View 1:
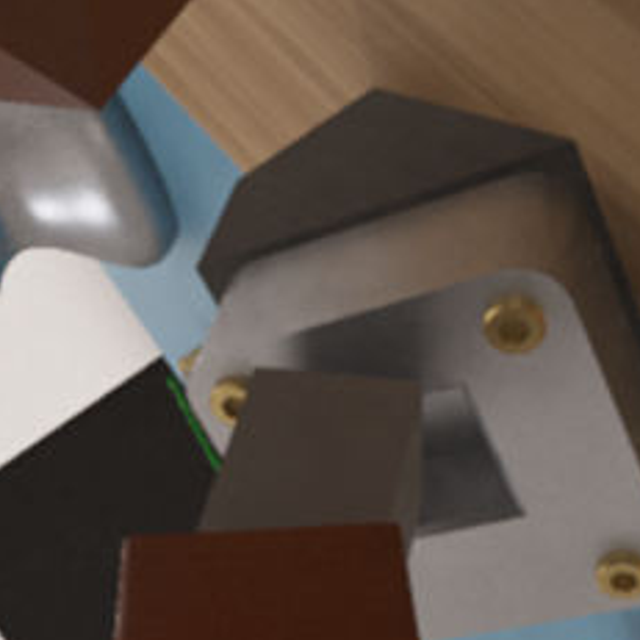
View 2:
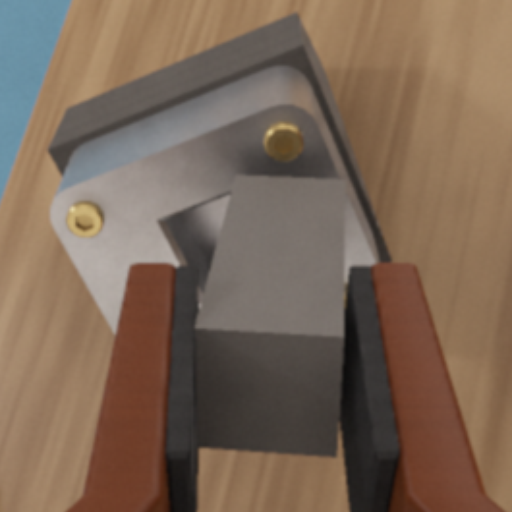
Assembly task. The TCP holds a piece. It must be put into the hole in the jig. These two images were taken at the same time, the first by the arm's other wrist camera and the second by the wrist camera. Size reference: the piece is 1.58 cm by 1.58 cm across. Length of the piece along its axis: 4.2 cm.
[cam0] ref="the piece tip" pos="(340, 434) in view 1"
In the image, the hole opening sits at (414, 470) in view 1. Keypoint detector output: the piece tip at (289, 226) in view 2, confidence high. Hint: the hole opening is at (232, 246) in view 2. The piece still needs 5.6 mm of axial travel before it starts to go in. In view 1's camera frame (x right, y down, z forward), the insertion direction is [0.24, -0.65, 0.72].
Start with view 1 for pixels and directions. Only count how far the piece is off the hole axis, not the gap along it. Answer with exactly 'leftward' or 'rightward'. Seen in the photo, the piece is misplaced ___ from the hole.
leftward
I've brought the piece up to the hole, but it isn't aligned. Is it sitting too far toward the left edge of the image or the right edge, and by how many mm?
The left edge, 8 mm
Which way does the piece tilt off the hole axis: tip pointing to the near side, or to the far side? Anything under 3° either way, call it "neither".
Near side
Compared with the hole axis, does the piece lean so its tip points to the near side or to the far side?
Near side
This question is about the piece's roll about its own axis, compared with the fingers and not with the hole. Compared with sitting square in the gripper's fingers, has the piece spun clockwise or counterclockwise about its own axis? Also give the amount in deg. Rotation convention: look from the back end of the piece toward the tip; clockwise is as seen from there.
0°
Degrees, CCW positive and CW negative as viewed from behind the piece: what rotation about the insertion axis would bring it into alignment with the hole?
23°
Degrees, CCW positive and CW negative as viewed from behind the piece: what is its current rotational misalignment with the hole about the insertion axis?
-23°
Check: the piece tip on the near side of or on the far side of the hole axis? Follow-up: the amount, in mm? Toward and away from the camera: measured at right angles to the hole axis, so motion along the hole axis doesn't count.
Near side, 7 mm
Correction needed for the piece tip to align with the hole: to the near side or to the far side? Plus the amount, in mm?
Far side, 7 mm
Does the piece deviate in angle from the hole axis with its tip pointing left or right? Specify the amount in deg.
0°
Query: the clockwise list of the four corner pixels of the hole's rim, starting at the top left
(312, 429), (459, 391), (516, 511), (374, 541)
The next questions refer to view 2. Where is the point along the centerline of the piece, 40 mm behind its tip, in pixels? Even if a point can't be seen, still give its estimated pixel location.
(268, 384)
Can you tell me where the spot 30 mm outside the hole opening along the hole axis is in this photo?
(229, 358)
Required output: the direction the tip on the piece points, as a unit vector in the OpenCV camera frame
[0.11, -0.42, 0.90]
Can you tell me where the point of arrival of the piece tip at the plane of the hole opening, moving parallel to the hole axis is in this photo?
(287, 209)
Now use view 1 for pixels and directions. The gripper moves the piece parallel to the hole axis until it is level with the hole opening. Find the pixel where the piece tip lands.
(350, 400)
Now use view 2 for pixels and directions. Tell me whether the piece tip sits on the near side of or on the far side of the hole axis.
Near side
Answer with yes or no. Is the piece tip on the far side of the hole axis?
No
